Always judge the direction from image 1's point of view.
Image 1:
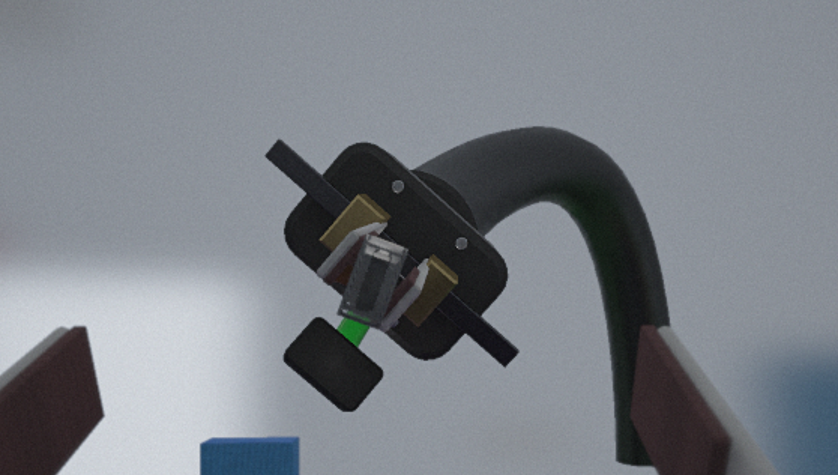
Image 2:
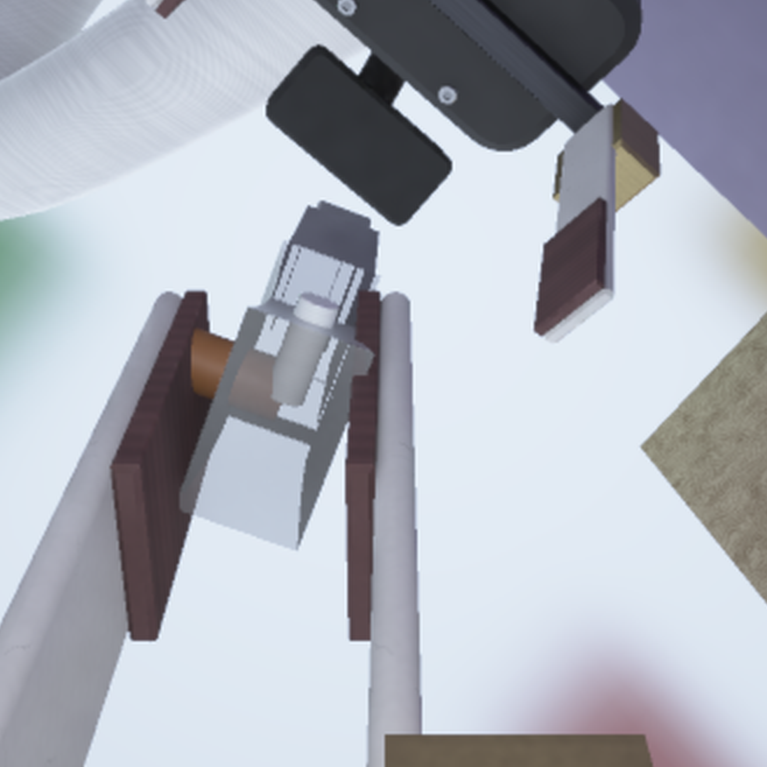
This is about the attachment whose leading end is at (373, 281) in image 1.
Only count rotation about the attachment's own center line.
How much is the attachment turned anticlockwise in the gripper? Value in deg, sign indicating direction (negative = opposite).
21
